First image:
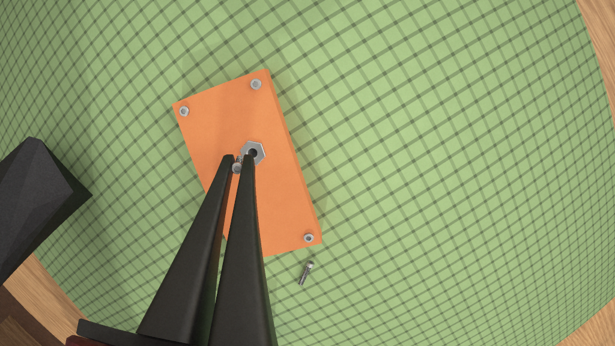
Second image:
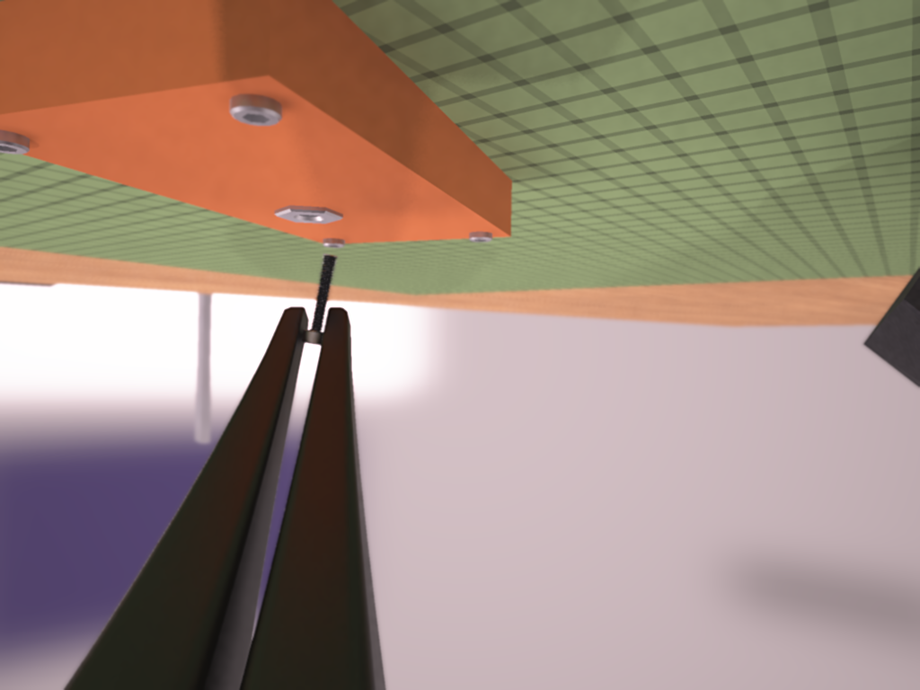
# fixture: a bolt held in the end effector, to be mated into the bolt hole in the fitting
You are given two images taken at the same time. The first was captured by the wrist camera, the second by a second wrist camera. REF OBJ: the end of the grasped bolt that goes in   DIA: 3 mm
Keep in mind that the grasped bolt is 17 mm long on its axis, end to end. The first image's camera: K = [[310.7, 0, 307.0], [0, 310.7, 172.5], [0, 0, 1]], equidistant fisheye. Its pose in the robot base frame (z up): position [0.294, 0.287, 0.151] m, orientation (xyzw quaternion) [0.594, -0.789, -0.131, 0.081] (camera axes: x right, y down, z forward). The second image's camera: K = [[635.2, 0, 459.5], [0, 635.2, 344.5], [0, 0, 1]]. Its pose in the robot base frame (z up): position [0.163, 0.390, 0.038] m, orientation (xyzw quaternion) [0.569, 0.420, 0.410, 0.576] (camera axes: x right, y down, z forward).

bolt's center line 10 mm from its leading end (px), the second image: (320, 306)
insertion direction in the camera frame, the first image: [0.03, -0.30, 0.95]
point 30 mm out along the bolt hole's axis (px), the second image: (306, 375)
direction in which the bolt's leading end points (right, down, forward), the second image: [0.19, -0.98, -0.02]
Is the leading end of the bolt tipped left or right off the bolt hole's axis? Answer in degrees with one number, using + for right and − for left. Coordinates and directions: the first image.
-10.2
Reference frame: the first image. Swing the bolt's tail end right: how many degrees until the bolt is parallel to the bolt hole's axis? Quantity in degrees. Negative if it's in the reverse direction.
-10.2
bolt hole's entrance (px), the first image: (252, 153)
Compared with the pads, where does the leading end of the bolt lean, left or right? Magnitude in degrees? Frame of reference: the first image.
10.2 degrees left
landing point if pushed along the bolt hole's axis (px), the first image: (243, 154)
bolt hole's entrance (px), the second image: (309, 217)
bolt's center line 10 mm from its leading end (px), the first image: (238, 164)
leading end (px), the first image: (239, 158)
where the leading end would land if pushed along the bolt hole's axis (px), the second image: (331, 217)
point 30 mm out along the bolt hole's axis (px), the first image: (236, 173)
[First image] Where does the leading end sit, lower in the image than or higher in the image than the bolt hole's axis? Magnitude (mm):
0 mm
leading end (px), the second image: (330, 255)
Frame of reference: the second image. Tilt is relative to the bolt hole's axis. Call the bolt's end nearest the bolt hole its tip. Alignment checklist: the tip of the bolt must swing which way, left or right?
left
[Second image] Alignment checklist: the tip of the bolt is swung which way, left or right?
right
